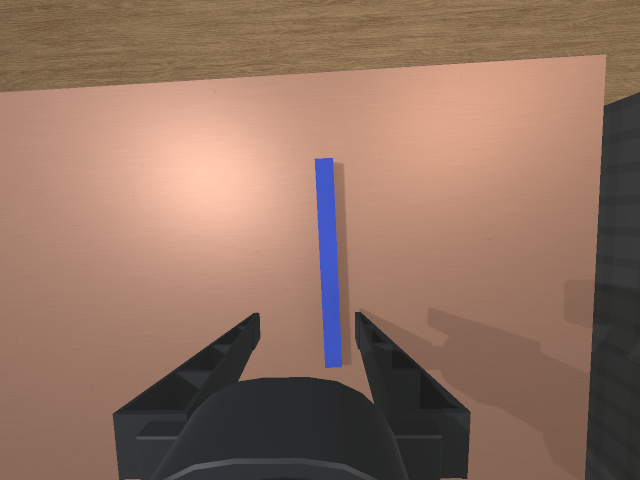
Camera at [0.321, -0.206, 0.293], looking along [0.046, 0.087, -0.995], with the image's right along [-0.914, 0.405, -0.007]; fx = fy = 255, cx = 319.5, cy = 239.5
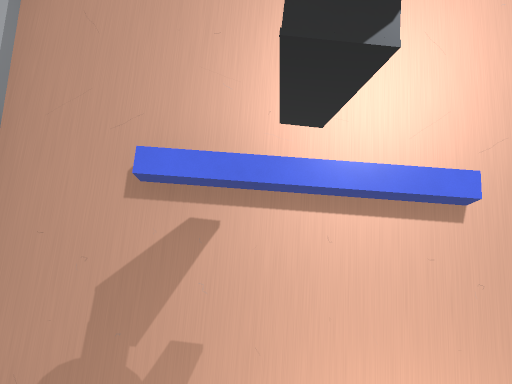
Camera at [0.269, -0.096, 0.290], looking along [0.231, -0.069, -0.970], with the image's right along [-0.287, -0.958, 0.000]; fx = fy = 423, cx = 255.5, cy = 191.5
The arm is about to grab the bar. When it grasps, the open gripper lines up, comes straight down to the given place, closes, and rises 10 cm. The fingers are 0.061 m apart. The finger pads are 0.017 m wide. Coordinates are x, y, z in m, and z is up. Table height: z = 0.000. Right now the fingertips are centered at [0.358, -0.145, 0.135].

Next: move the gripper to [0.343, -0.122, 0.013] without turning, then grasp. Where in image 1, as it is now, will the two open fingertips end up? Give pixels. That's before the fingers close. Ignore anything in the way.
[306, 291] and [361, 290]

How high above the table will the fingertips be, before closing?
0.013 m

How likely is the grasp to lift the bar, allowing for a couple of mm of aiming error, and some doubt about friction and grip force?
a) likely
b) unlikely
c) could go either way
a

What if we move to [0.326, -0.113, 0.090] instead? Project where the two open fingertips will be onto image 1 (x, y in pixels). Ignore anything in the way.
[324, 320] and [398, 319]

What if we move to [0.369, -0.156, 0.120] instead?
[244, 307] and [331, 307]

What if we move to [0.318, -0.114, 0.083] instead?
[332, 312] and [404, 312]

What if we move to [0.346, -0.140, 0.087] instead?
[289, 300] and [362, 299]

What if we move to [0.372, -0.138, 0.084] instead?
[262, 312] and [334, 312]

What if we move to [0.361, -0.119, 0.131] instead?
[273, 358] and [365, 357]

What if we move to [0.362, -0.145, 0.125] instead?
[258, 321] and [347, 320]
